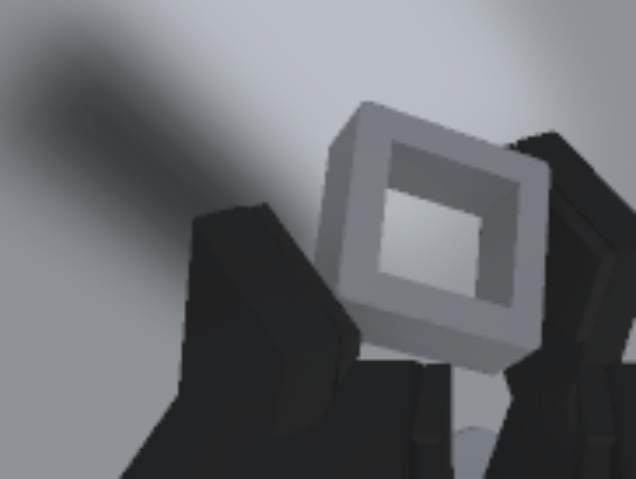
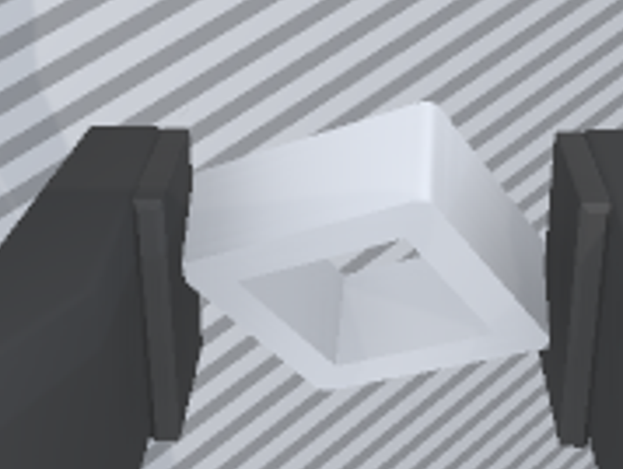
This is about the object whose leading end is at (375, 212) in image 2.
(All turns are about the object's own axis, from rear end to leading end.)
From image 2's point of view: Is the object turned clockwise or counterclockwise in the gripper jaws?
counterclockwise
